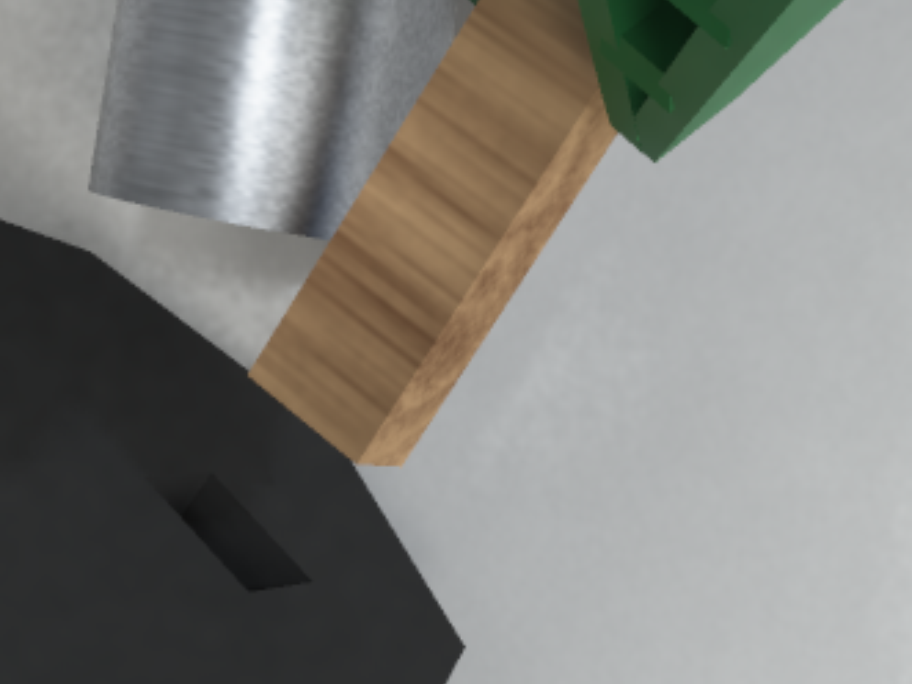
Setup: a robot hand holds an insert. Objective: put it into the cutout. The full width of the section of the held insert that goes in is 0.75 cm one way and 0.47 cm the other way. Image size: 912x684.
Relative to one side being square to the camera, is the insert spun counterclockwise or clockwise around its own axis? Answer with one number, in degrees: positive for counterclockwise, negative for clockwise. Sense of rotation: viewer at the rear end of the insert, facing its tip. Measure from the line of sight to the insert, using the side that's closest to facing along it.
-26

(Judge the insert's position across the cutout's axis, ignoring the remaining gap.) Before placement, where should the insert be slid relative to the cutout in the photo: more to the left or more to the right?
It should be slid more to the left.

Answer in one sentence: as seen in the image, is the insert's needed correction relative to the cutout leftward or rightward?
Its needed correction is leftward.

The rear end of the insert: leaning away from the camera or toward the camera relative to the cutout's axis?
Away

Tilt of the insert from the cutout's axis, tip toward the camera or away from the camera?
Toward

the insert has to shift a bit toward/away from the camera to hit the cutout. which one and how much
away, 2 mm

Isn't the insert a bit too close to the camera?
Yes

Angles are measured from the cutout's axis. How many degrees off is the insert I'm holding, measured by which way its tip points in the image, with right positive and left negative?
3°
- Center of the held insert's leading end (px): (325, 421)
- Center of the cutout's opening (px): (229, 529)
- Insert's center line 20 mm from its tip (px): (545, 74)
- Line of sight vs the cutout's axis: 64°
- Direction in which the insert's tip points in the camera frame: [-0.54, 0.81, 0.23]
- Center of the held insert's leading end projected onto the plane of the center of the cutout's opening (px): (231, 550)
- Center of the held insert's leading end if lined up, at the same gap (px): (321, 401)
